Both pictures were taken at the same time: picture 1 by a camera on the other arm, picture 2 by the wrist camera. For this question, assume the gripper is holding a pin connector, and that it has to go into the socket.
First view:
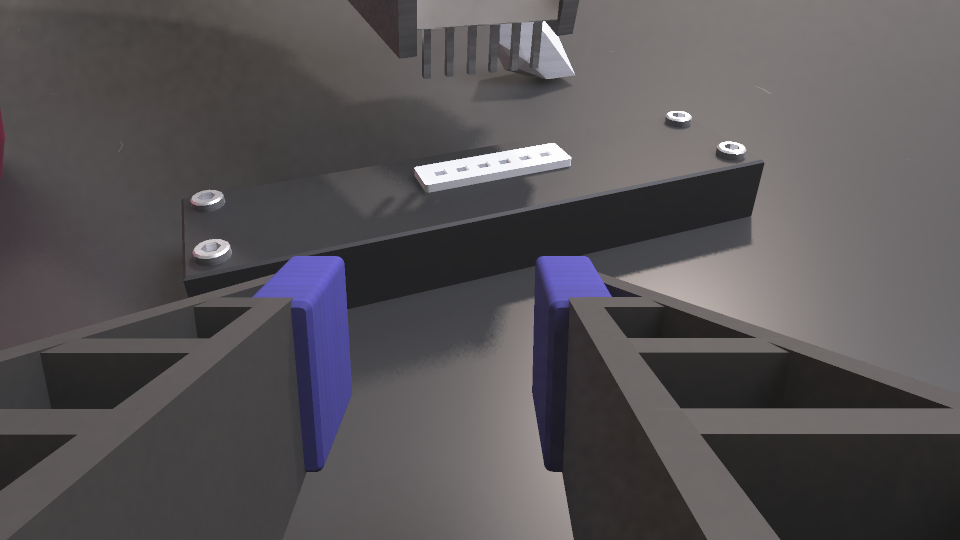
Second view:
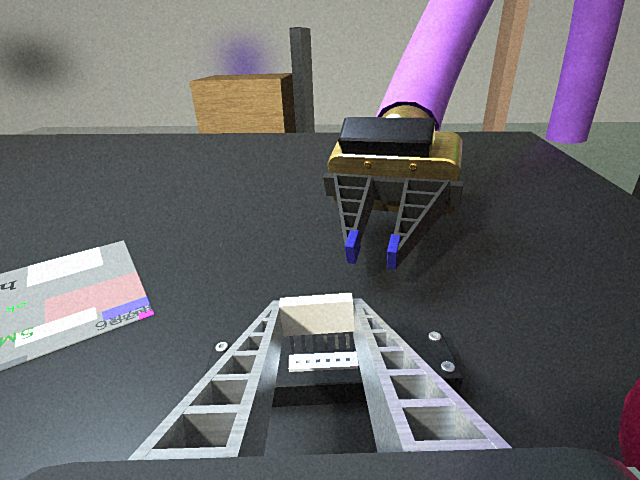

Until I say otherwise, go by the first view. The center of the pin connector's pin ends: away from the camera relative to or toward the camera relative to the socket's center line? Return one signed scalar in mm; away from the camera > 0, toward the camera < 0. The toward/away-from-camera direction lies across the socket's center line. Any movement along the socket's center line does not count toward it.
9.3
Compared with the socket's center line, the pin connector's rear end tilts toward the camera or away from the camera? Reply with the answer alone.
Toward
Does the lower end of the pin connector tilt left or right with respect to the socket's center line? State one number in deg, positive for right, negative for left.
-3.3
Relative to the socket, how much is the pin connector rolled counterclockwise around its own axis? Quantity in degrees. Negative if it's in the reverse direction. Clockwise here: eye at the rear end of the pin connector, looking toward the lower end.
-0.5
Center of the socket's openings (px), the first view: x=493, y=162
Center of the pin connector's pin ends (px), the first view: x=481, y=72
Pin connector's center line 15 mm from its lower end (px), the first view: x=484, y=2
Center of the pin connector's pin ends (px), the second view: x=320, y=349
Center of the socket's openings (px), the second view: x=323, y=360
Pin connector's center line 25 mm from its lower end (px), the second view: x=316, y=304
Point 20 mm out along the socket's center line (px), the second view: x=321, y=330
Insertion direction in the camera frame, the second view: [0.04, 0.88, 0.48]
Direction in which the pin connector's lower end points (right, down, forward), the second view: [0.08, 0.90, 0.43]
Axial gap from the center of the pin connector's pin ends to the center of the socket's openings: 17.5 mm
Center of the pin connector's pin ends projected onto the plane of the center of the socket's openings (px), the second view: x=322, y=375
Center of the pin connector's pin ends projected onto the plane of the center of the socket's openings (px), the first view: x=482, y=145
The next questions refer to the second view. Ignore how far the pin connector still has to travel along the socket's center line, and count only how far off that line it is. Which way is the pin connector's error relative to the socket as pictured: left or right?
Left
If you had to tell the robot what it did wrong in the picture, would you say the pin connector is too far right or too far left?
I'd say it's too far left.
